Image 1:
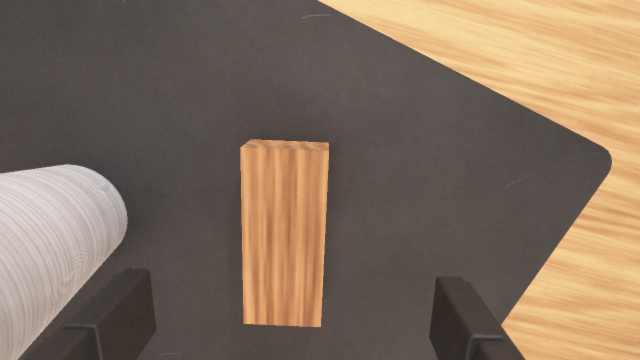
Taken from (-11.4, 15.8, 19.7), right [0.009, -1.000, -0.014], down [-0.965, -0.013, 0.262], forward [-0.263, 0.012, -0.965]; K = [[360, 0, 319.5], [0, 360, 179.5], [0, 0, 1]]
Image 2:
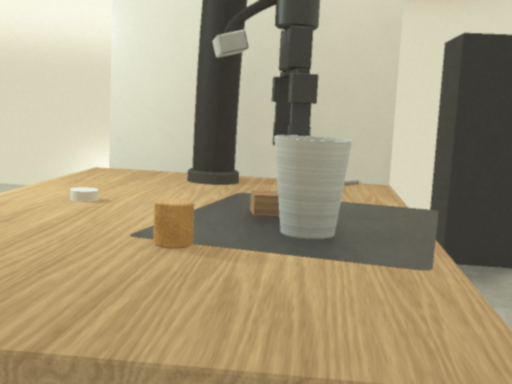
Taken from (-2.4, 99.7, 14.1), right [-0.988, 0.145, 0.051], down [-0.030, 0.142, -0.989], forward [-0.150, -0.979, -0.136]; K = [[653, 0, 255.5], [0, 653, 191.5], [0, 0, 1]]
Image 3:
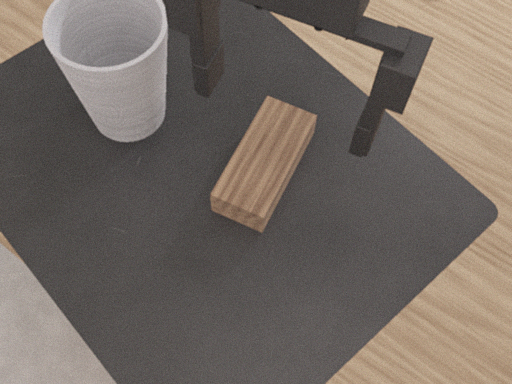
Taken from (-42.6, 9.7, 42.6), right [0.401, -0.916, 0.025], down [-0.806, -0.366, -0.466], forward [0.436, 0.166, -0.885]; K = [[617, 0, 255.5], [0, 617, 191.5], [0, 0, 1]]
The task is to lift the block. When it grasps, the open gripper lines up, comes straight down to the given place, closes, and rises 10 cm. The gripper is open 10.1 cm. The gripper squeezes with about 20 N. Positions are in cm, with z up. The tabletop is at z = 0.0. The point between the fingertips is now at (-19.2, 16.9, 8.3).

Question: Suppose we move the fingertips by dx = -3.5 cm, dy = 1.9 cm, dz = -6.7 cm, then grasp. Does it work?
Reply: Yes.

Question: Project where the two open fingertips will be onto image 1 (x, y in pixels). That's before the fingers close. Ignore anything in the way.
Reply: (182, 284) and (359, 289)

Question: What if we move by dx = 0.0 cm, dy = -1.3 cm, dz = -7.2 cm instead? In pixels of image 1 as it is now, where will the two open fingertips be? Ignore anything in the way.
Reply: (235, 225) and (417, 229)

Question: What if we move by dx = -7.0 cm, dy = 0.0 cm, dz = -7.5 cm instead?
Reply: (222, 328) and (386, 332)
